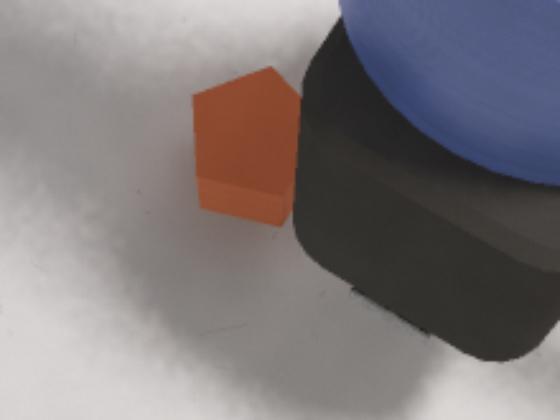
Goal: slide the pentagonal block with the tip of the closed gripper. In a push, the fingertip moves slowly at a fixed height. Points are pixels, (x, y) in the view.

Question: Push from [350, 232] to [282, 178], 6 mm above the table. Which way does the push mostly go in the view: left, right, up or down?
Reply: left

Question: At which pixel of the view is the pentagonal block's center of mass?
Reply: [254, 148]

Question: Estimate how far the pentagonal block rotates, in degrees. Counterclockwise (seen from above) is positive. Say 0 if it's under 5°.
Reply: 0
